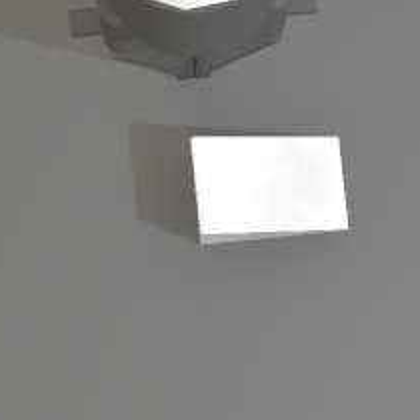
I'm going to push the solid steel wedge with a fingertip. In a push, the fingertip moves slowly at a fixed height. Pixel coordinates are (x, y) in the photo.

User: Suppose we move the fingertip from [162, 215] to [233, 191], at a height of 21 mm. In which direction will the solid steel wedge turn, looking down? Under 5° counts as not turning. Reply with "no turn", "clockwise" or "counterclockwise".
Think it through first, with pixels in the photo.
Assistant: In the photo, it goes mostly right.
The center of mass is at [249, 189].
The push's line passes through the center of mass.
Pushing right, through the center of mass, slides it with almost no turn.
Answer: no turn
